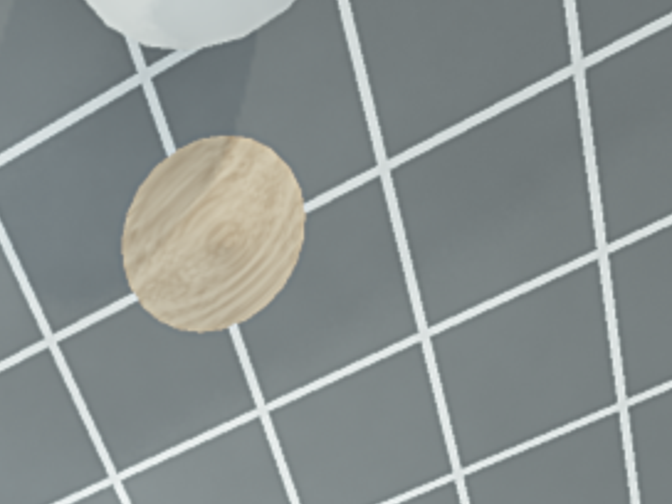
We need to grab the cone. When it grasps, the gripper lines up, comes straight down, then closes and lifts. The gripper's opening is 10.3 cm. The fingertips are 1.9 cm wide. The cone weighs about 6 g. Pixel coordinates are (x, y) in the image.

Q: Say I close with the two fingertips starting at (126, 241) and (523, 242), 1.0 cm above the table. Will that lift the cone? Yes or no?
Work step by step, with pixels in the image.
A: Way in: clear.
The fingers overlap it by 0.5 cm from their tips.
They meet a corner or a slope.
That's too steep for friction to hold.
Answer: No
